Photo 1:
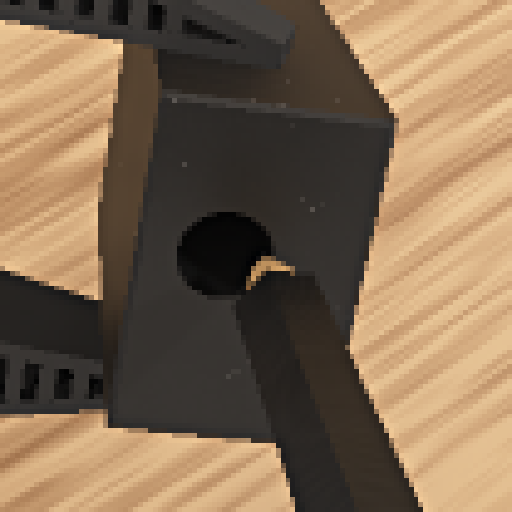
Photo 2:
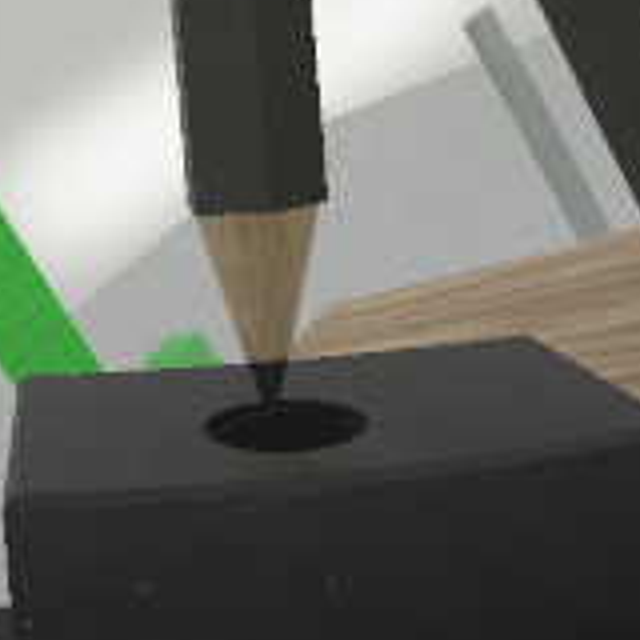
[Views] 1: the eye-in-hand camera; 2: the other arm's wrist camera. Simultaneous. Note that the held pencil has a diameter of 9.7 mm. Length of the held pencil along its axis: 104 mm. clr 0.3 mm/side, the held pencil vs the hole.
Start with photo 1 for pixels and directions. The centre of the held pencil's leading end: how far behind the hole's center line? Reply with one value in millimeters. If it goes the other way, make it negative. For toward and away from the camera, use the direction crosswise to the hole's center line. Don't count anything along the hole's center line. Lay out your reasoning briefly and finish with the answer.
Photo 1: leading end at x=262, y=258, hole at x=225, y=255
Photo 2: leading end at x=270, y=403, hole at x=285, y=424
Let g be the gap along the axis, d the offset away from photo 1's camera, and s the offset to the right in photo 1
s ≈ 3.7 mm
In photo 1 it looks 1.2 mm out along the axis: 0.43 g + 0.9 d - 0.03 s = 1.2
In photo 2 it looks 1.4 mm out along the axis: 0.95 g + 0.18 d + 0.27 s = 1.4
Solving: g = 0.2 mm, d = 1.4 mm
Answer: 1.4
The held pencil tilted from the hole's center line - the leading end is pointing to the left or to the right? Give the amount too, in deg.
2 deg left
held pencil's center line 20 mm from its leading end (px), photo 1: x=292, y=339
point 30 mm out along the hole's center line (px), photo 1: x=258, y=397
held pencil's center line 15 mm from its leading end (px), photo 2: x=254, y=181
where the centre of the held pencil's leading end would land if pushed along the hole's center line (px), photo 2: x=270, y=406
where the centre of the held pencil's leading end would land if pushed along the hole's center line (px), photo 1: x=262, y=258
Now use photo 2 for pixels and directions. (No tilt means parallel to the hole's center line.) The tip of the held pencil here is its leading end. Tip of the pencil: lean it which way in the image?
Left
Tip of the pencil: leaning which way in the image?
Right
